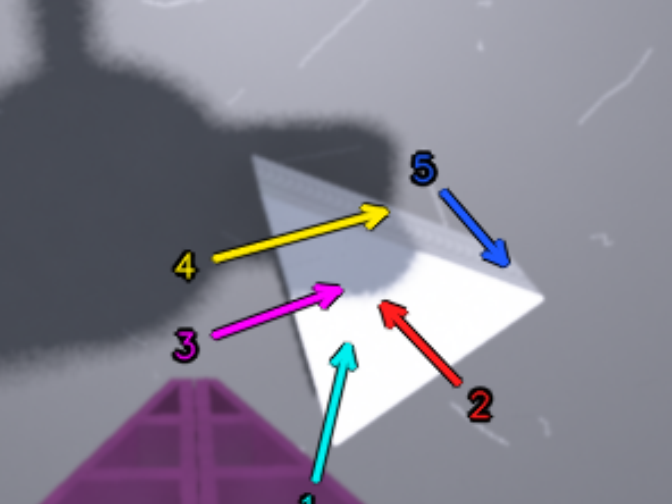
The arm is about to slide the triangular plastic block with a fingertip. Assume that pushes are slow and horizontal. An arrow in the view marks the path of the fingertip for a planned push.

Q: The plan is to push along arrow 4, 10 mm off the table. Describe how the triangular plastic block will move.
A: It slides, and turns clockwise by about 55° (seen from above).
